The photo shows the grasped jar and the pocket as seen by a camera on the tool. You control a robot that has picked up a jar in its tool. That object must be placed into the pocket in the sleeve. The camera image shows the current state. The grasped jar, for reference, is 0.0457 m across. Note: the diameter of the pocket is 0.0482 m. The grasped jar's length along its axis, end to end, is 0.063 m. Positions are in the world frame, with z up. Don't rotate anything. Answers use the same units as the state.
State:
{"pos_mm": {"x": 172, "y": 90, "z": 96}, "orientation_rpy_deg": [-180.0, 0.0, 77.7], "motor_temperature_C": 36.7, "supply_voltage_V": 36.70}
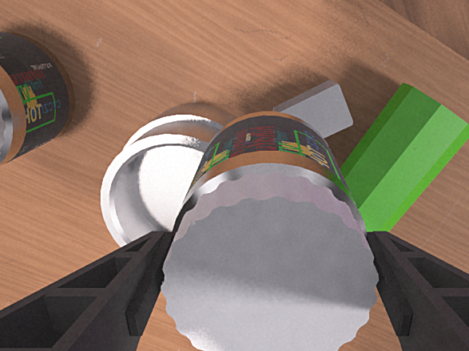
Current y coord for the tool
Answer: 90 mm
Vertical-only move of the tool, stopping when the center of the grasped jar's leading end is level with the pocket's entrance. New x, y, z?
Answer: {"x": 172, "y": 90, "z": 91}
